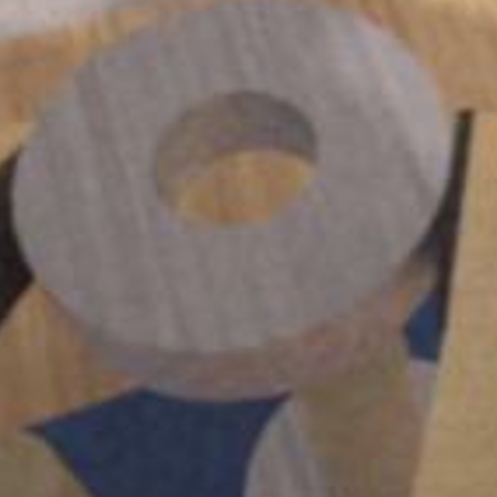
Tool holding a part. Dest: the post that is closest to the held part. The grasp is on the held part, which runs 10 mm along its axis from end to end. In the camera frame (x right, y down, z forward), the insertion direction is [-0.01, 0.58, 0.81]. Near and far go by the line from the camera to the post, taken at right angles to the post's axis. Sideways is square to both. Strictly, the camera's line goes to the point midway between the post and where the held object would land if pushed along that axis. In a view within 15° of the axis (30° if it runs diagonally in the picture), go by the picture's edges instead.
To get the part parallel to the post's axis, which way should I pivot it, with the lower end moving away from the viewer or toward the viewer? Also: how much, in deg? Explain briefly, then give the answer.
If it were straight, the part would be seen about 32° from end-on
It's seen about 35° from end-on
Its rear end leans 35 - 32 = 3° away from the viewer, so its lower end points toward the viewer
So: 3° away
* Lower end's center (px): (252, 213)
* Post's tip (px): (348, 361)
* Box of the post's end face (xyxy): [288, 307, 407, 418]
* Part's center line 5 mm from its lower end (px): (243, 184)
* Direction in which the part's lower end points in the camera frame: [0.00, 0.63, 0.78]
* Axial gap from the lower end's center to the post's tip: 38.3 mm
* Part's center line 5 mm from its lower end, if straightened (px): (243, 187)
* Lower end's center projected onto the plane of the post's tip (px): (307, 373)
